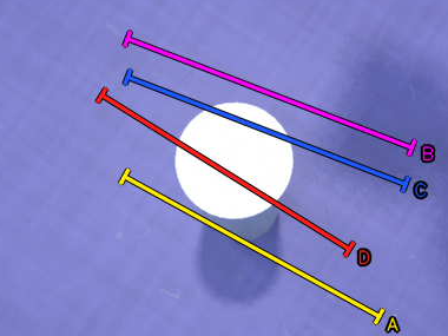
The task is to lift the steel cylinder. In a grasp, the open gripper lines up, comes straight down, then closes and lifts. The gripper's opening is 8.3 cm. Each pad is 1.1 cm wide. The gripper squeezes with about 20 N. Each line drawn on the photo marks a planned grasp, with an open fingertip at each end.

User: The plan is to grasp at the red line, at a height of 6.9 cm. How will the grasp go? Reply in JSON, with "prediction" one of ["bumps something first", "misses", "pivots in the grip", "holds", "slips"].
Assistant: {"prediction": "holds"}
